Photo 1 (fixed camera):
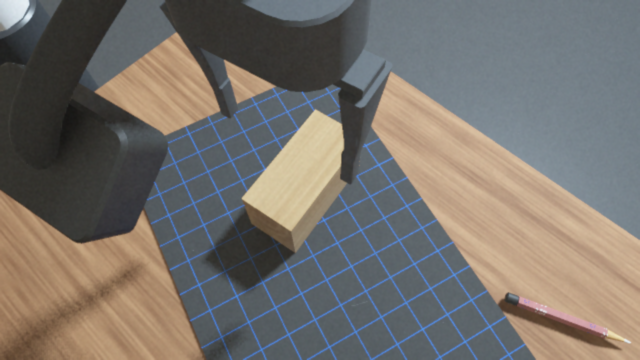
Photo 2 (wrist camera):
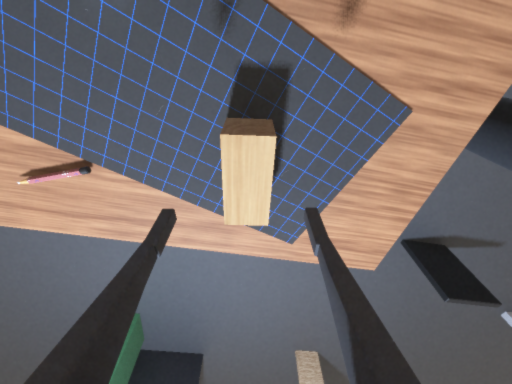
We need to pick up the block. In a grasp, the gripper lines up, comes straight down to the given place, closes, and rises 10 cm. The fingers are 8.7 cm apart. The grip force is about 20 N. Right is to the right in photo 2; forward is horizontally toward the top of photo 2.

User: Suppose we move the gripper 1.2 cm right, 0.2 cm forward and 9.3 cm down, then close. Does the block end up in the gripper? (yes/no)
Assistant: yes

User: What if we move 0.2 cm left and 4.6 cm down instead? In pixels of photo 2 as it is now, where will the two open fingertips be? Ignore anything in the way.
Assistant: (189, 180) and (291, 179)

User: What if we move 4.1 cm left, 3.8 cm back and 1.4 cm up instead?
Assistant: (124, 267) and (245, 266)

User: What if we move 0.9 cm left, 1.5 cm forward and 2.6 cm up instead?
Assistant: (139, 223) and (299, 221)

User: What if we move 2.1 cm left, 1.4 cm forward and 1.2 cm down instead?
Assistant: (146, 187) and (272, 186)
